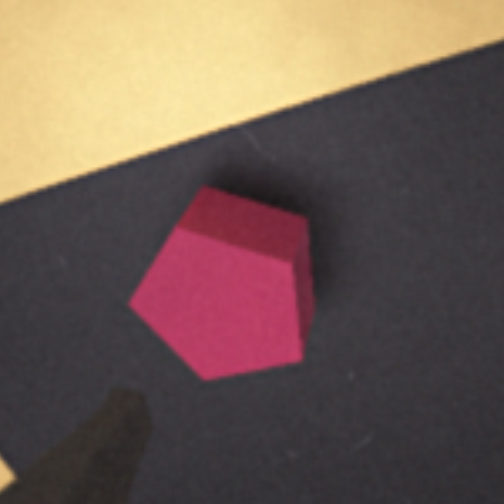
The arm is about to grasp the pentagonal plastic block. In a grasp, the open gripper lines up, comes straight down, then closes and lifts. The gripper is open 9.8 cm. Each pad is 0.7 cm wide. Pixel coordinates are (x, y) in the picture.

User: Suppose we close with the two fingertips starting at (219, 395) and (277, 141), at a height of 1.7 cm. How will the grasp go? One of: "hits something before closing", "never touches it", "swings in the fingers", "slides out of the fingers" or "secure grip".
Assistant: secure grip
